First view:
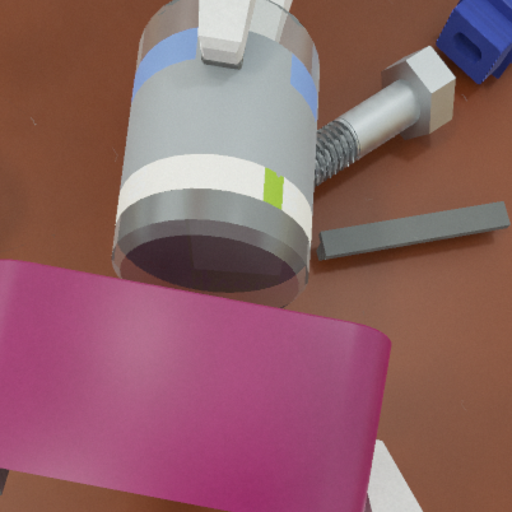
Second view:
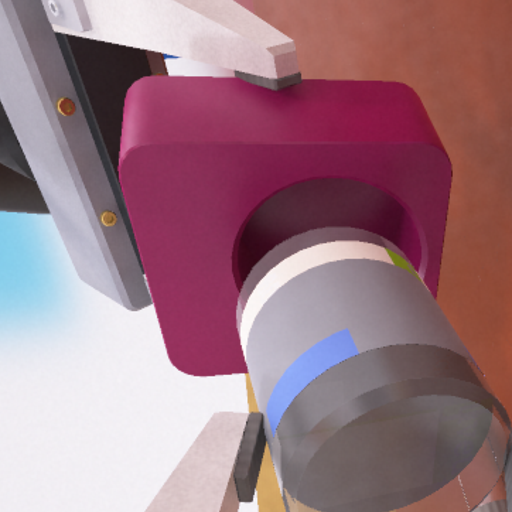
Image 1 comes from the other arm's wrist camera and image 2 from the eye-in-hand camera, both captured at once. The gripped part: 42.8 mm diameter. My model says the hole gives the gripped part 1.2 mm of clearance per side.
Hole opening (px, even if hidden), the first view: [196, 359]
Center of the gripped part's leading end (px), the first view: [209, 283]
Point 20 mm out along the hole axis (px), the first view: [213, 273]
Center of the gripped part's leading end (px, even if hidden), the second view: [331, 309]
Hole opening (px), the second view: [333, 266]
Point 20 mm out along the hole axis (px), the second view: [346, 319]
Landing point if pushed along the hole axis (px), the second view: [321, 266]
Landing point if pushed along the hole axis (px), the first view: [195, 356]
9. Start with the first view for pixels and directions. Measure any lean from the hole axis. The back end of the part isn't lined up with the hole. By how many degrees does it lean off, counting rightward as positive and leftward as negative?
-6°
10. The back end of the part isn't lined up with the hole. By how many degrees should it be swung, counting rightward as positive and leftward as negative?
+6°
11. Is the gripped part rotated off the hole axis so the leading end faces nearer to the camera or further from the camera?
Nearer
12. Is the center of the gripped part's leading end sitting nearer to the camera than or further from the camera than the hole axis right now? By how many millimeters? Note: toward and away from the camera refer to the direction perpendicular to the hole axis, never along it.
Nearer, 2.9 mm
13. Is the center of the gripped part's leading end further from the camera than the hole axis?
No
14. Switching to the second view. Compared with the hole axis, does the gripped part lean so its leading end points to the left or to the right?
Left
